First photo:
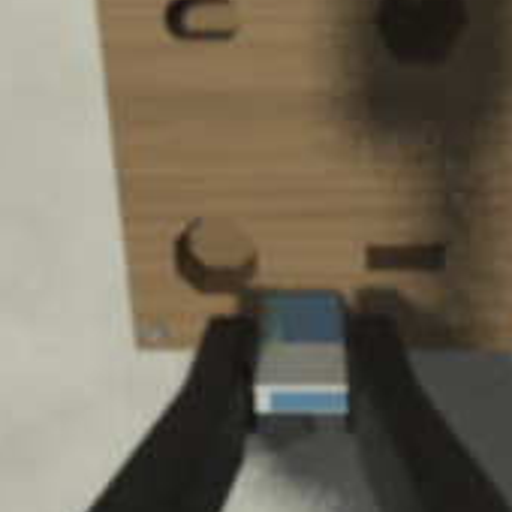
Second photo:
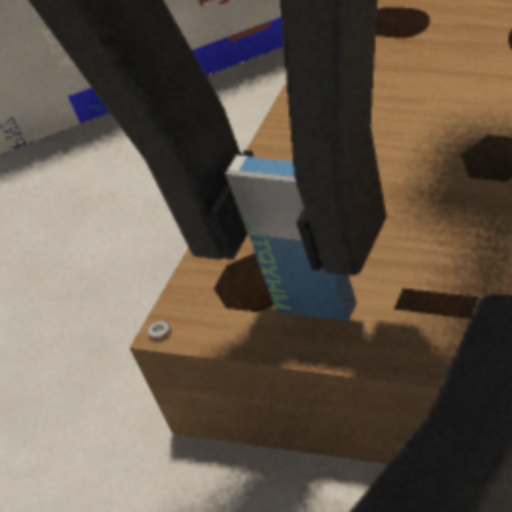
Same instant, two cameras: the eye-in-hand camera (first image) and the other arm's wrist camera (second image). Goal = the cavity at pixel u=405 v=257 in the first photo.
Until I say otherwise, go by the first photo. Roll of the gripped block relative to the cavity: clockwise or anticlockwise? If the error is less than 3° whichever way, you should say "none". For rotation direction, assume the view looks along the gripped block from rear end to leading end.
none
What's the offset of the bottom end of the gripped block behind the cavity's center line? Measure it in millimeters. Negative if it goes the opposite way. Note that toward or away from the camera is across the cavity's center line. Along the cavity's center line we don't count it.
6.1
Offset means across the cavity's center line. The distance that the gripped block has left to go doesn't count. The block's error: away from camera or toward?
Away from the camera.
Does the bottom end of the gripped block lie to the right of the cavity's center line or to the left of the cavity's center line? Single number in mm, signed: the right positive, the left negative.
-26.5
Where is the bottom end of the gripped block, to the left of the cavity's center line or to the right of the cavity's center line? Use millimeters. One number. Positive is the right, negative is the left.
-26.5
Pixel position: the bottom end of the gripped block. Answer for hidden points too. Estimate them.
[301, 303]
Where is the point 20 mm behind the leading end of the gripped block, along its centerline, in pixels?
[301, 342]
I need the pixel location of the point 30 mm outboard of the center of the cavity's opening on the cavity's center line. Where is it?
[422, 311]
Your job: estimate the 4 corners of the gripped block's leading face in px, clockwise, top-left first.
[266, 294], [335, 294], [335, 312], [267, 312]
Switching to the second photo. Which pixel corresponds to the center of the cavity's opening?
[436, 303]
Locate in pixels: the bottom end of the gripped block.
[317, 309]
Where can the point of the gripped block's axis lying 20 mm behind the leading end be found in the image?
[297, 248]
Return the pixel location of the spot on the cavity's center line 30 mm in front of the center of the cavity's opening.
[413, 211]
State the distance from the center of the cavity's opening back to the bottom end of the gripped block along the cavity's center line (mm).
4.4
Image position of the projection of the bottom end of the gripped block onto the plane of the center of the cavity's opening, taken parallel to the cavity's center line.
[322, 321]
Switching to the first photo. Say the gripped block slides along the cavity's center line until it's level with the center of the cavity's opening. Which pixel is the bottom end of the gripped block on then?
[301, 295]
